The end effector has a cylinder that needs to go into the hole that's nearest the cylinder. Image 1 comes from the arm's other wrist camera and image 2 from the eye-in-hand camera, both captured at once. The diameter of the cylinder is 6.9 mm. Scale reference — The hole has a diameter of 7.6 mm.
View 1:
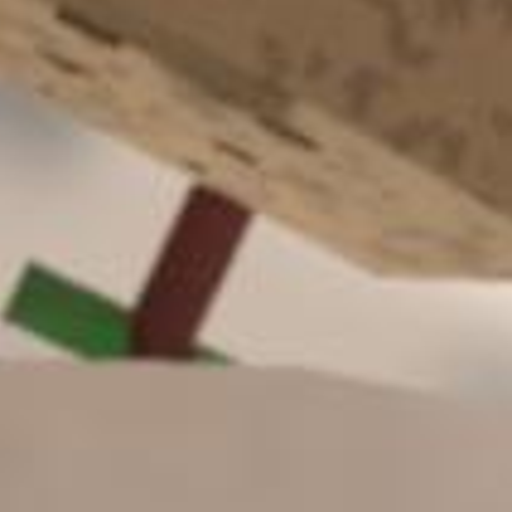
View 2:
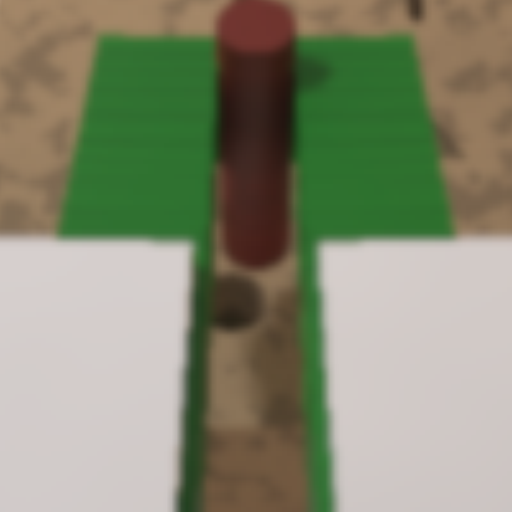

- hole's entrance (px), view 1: (286, 133)
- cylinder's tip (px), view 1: (223, 198)
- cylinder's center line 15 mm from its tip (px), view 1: (156, 339)
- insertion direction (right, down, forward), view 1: [0.44, -0.90, 0.00]
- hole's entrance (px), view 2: (231, 301)
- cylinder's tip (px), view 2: (255, 243)
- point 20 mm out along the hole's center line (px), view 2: (231, 183)
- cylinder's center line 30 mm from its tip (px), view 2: (255, 36)
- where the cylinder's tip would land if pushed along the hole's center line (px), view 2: (255, 289)
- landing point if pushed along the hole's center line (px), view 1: (260, 123)
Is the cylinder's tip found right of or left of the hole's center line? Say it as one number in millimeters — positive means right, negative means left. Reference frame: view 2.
2.4
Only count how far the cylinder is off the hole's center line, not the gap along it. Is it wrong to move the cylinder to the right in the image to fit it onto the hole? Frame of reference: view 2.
Yes
